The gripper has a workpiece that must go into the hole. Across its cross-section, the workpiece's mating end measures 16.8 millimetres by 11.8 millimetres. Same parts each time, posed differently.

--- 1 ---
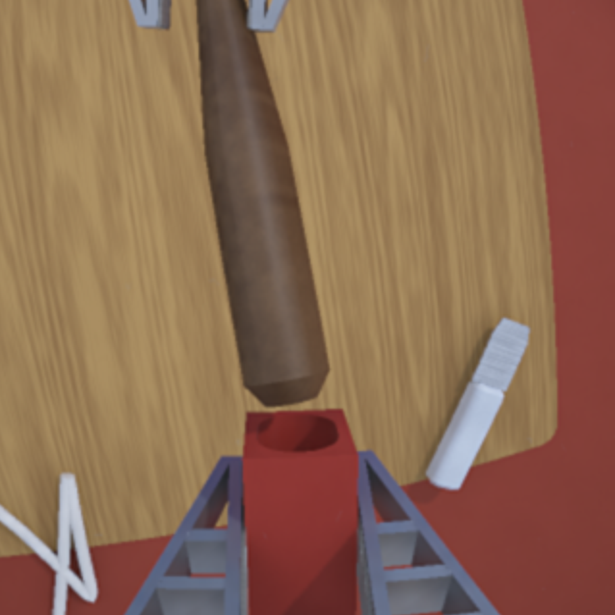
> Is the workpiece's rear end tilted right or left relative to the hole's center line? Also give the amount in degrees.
Left, 9 degrees
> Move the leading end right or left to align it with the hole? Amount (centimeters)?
Right, 0.07 cm
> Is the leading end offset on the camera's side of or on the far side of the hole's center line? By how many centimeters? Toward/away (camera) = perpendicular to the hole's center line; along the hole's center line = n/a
Camera's side, 0.21 cm
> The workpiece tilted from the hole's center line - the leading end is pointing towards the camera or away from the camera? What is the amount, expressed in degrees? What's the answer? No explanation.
Towards, 13 degrees
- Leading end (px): (292, 402)
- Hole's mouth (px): (297, 431)

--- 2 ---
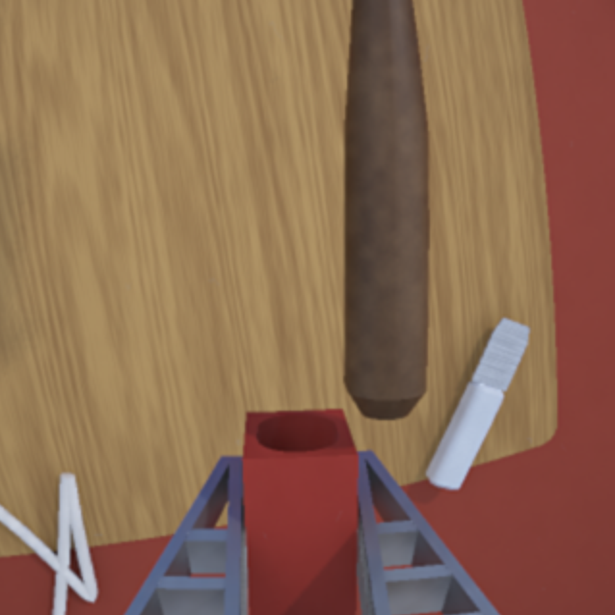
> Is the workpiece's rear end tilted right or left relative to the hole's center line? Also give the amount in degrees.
Right, 1 degree
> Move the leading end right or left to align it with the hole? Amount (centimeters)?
Left, 1.36 cm
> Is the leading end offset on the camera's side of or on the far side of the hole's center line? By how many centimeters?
Camera's side, 0.78 cm
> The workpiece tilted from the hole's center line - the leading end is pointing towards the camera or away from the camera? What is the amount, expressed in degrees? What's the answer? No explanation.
Towards, 2 degrees
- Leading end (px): (383, 410)
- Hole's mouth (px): (297, 431)

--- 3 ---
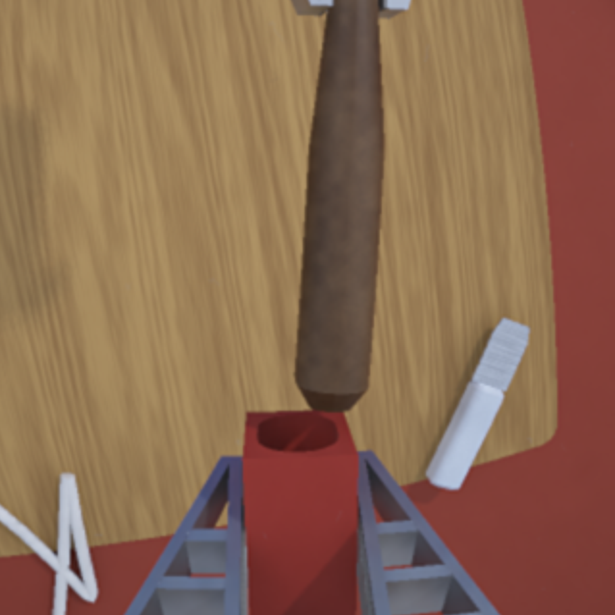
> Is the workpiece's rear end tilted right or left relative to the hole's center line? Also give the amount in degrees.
Right, 5 degrees
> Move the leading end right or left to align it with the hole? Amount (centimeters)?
Left, 0.53 cm
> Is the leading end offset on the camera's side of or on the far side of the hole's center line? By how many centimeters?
Far side, 0.16 cm
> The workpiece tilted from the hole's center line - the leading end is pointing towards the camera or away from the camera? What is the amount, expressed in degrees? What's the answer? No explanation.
Towards, 3 degrees
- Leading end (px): (329, 404)
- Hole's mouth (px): (297, 431)

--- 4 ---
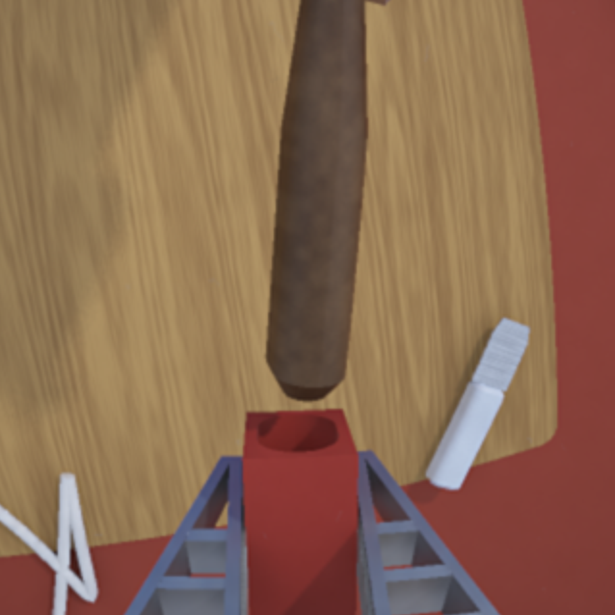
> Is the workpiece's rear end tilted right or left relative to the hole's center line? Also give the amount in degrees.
Right, 6 degrees
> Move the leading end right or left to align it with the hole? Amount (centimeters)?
Left, 0.10 cm
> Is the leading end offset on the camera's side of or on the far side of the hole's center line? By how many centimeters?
Far side, 0.13 cm
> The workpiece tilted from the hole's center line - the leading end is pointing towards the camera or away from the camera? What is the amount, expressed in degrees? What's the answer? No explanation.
Away, 7 degrees
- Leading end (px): (302, 388)
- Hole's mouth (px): (297, 431)

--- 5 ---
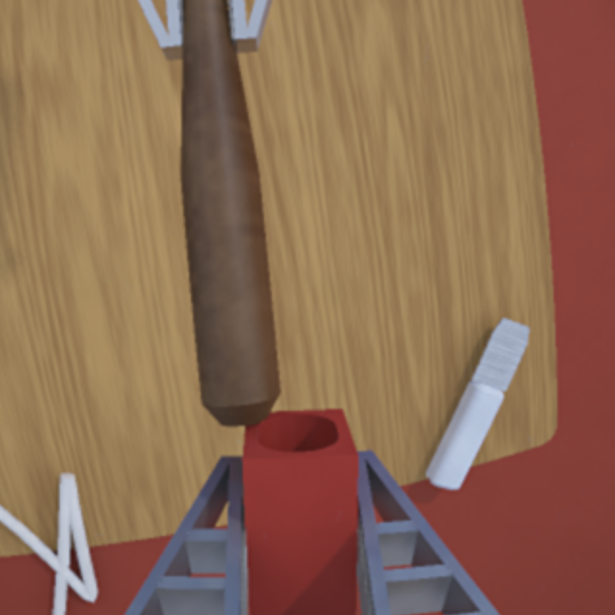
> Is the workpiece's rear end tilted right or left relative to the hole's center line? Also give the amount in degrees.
Left, 4 degrees
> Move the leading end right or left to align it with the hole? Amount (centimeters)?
Right, 0.87 cm
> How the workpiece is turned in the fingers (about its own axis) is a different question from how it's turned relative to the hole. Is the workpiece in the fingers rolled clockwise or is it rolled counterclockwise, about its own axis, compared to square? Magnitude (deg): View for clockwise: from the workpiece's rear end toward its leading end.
Clockwise, 17 degrees
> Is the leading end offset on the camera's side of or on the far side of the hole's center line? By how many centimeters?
Far side, 0.37 cm
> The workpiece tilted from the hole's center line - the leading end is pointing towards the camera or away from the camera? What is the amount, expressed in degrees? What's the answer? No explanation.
Towards, 9 degrees
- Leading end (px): (244, 420)
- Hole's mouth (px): (297, 431)

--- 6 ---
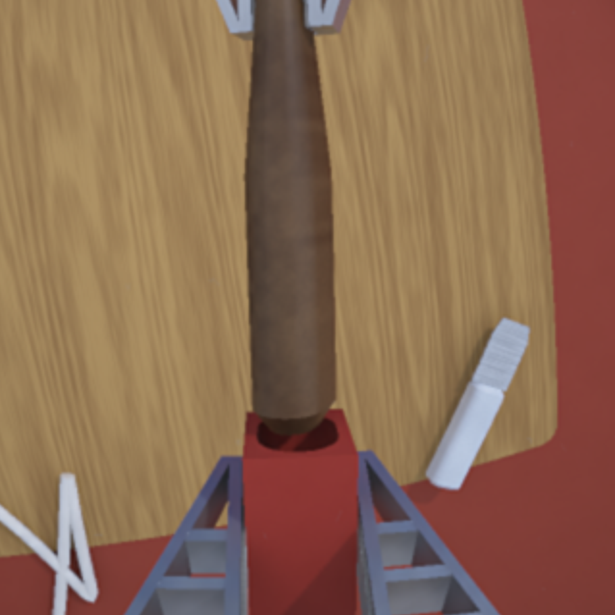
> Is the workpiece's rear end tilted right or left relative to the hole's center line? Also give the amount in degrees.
0 degrees
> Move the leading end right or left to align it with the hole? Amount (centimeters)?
Right, 0.03 cm
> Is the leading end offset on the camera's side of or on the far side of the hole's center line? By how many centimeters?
Far side, 0.30 cm
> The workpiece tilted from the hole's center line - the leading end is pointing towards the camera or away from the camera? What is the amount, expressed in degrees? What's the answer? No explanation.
0 degrees
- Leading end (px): (295, 425)
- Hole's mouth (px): (297, 431)

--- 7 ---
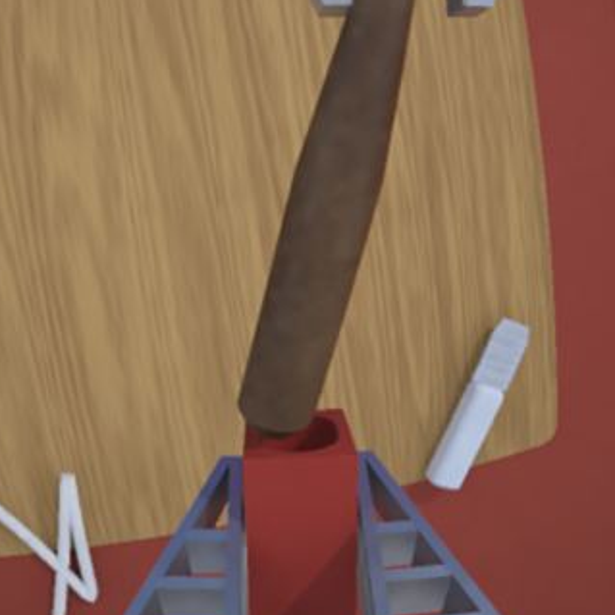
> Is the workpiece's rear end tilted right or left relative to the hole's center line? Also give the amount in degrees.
Right, 15 degrees
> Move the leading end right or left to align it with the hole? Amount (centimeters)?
Right, 0.39 cm
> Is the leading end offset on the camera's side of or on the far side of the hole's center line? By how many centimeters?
Camera's side, 0.22 cm
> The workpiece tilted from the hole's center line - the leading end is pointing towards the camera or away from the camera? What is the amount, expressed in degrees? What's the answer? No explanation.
Away, 15 degrees
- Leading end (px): (272, 421)
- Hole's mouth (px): (297, 431)

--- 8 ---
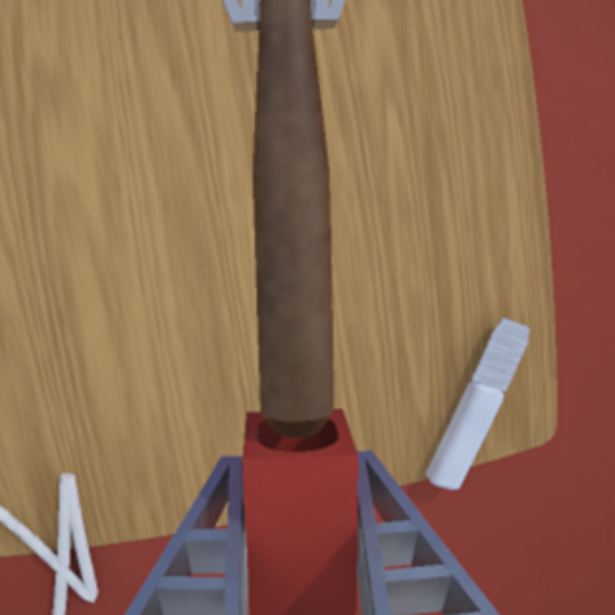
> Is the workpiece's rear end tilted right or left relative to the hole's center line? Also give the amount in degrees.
0 degrees
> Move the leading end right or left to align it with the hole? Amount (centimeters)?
0.00 cm
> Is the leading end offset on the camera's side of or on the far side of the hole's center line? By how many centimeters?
0.00 cm
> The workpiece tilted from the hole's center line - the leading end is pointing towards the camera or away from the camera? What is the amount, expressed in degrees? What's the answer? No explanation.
0 degrees
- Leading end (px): (297, 427)
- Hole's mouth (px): (297, 431)
